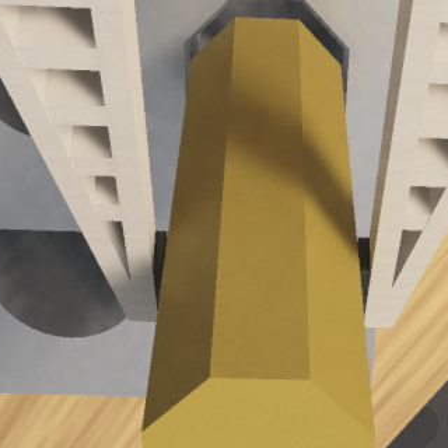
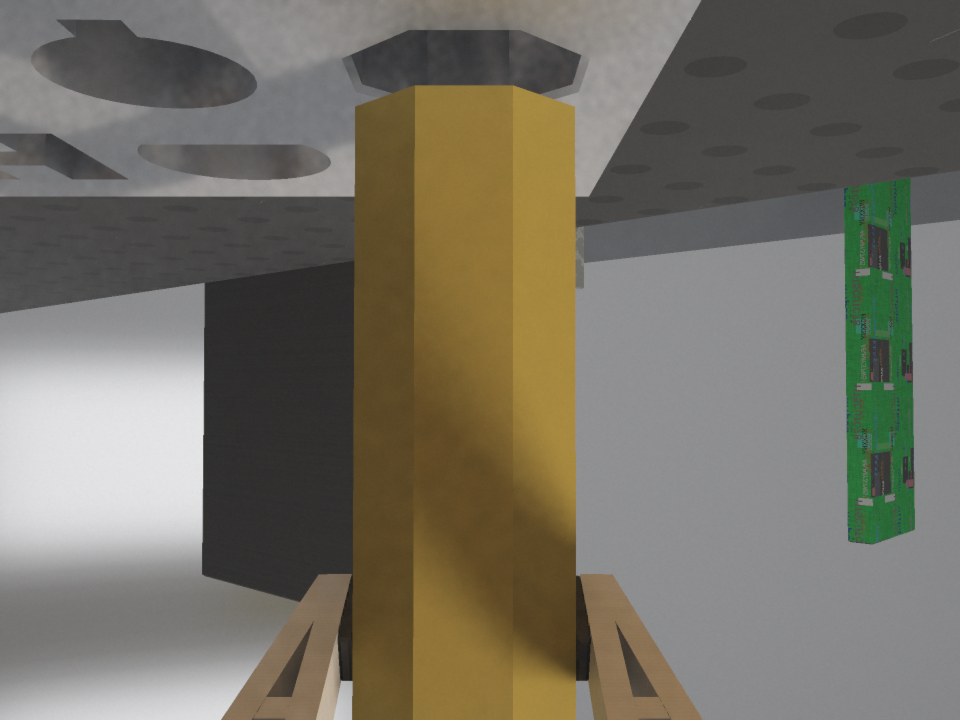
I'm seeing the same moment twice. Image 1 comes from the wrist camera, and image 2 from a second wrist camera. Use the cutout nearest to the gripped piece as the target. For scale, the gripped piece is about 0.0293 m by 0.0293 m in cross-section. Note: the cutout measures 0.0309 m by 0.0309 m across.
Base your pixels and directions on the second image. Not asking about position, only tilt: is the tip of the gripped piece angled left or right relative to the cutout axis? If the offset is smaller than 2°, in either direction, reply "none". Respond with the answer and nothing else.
none
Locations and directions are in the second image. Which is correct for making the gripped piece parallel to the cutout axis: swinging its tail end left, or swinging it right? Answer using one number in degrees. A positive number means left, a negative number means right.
0
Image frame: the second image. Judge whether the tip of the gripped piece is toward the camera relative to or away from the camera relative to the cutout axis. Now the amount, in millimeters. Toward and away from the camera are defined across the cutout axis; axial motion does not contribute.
away, 0.2 mm
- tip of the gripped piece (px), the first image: x=265, y=92
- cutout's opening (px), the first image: x=266, y=78
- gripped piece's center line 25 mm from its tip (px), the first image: x=264, y=147
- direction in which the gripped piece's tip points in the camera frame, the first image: [-0.03, -0.65, 0.75]
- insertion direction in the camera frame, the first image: [-0.03, -0.65, 0.76]
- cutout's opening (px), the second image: x=466, y=76
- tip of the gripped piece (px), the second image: x=465, y=119
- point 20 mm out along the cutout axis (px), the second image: x=466, y=218
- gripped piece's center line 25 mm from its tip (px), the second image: x=465, y=298
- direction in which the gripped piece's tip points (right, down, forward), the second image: [0.00, -1.00, 0.03]
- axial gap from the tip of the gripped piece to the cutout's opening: 6.1 mm
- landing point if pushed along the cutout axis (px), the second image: x=465, y=76
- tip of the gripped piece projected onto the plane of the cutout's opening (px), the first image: x=266, y=80
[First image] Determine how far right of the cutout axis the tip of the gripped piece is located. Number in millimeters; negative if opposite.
-0.1
